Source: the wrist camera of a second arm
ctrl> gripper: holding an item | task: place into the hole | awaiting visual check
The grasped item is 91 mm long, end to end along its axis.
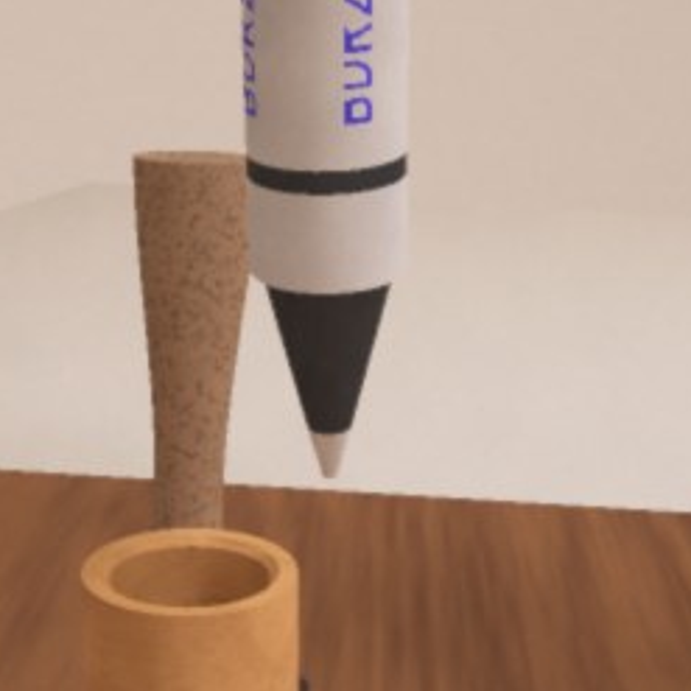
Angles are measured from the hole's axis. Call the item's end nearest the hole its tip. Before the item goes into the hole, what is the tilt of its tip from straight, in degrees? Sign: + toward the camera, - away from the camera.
-6°
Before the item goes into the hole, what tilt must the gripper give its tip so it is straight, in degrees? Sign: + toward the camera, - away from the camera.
+6°
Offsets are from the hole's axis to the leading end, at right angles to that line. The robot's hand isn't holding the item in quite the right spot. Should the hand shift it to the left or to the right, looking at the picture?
It should shift it to the left.
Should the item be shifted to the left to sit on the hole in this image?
Yes
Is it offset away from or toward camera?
Toward
